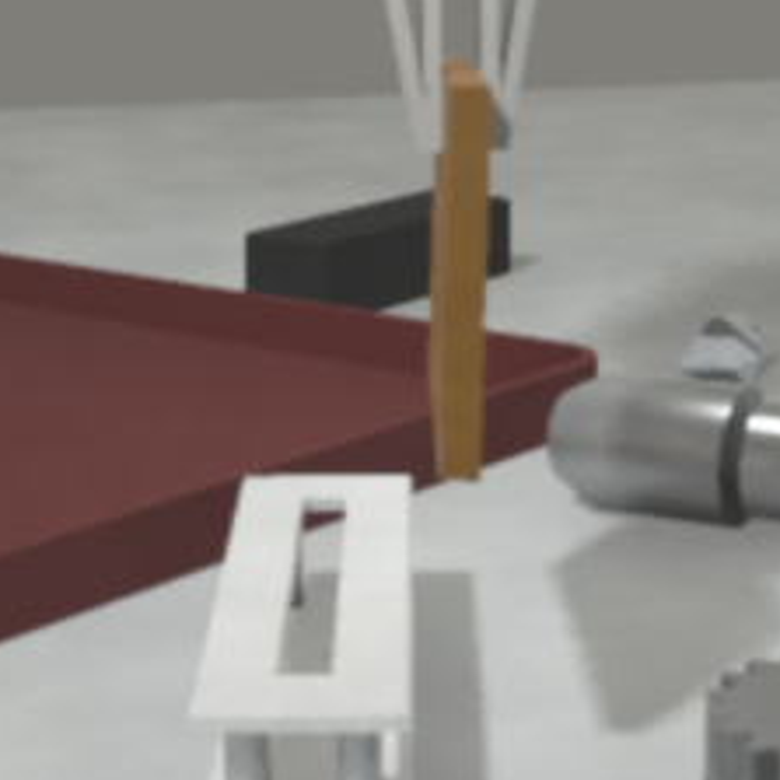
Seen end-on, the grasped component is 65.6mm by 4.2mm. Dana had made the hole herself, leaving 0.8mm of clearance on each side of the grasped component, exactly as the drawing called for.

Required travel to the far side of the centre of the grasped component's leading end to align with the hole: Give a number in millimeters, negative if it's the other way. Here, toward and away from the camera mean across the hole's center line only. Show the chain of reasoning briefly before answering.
Bottom at (451, 423), hole at (316, 574)
Gap along the axis ≈ 18.6 mm
Pushed straight in, it lands at (453, 574)
Its miss has a component of 1.9 px to the near side
Scale that way ≈ 2.62 px/mm
Offset = 1.9 / 2.62 = 0.7 mm
Final answer: 0.7
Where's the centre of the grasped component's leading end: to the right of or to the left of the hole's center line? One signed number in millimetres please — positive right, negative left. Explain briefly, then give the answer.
Bottom at (451, 423), hole at (316, 574)
Gap along the axis ≈ 18.6 mm
Pushed straight in, it lands at (453, 574)
Its miss has a component of 136.9 px right
Scale that way ≈ 8.37 px/mm
Offset = 136.9 / 8.37 = 16.4 mm
Final answer: 16.4
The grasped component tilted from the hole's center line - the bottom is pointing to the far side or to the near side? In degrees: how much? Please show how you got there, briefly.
If it were straight, the grasped component would be seen about 75° from end-on
It's seen about 79° from end-on
Its top leans 79 - 75 = 4° to the far side, so its bottom points to the near side
Final answer: near side, 4°
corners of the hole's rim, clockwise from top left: (303, 495), (347, 495), (331, 673), (277, 673)
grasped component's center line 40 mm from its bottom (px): (460, 82)
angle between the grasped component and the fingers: 4°
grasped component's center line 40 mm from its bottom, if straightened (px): (447, 84)
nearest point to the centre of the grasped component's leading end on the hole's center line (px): (312, 424)
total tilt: 5°
